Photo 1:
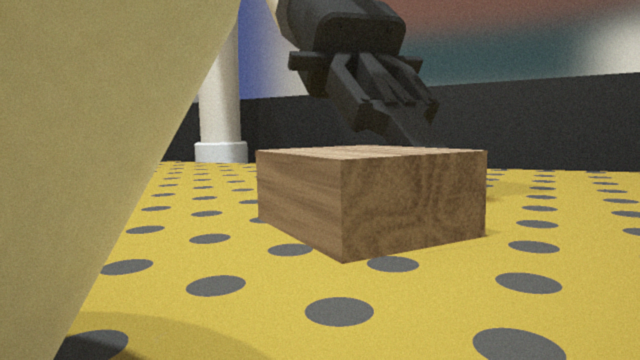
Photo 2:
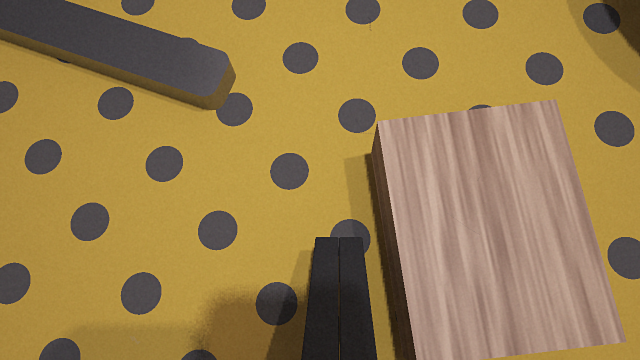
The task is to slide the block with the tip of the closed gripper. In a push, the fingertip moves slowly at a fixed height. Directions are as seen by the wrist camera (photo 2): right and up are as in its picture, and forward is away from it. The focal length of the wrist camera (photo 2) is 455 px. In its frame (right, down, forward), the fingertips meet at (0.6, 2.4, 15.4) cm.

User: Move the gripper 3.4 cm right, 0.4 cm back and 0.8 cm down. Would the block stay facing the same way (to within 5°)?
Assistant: No.

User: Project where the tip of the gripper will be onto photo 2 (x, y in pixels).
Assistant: (443, 277)

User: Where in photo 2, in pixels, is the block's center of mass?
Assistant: (477, 231)

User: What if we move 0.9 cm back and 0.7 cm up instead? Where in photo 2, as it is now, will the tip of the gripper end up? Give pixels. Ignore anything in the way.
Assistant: (339, 232)
